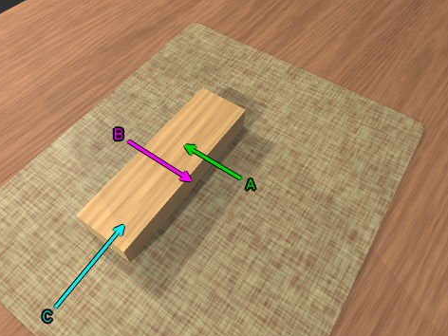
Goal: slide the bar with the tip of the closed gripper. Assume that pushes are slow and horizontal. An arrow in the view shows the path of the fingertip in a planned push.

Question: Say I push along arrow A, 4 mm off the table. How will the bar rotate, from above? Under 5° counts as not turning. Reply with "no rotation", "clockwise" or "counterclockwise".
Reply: counterclockwise
